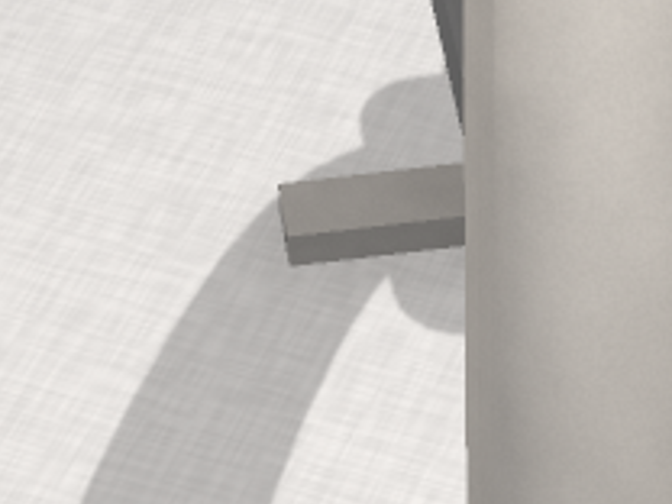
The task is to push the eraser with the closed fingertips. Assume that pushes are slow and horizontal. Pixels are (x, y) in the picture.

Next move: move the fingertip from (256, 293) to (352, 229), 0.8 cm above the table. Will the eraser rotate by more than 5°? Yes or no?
Yes
